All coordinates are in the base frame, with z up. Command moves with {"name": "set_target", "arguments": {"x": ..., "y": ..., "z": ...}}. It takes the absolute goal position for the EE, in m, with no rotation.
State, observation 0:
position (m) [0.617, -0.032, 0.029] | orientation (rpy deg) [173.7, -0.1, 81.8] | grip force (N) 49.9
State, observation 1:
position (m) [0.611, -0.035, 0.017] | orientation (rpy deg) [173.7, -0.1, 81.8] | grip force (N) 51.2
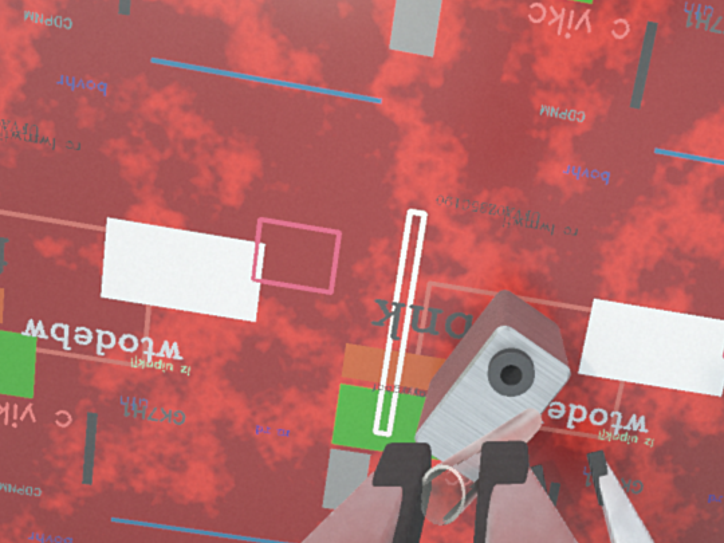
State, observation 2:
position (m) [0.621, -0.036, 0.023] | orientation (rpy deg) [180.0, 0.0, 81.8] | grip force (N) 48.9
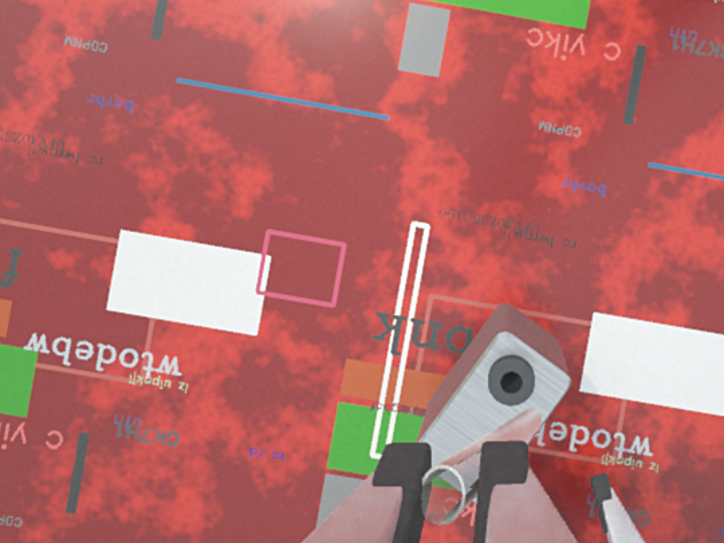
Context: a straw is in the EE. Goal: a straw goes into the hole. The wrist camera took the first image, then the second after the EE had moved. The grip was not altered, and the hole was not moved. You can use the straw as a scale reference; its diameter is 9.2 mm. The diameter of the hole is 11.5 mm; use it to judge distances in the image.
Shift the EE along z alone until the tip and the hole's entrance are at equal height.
{"name": "set_target", "arguments": {"x": 0.621, "y": -0.036, "z": -0.011}}
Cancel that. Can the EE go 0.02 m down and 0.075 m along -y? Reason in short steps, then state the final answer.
Now at [0.621, -0.036, 0.023]
Move by [0.000, -0.075, -0.020]
x: 0.621 + 0.000 = 0.621
y: -0.036 - 0.075 = -0.111
z: 0.023 - 0.020 = 0.003
=> {"name": "set_target", "arguments": {"x": 0.621, "y": -0.111, "z": 0.003}}
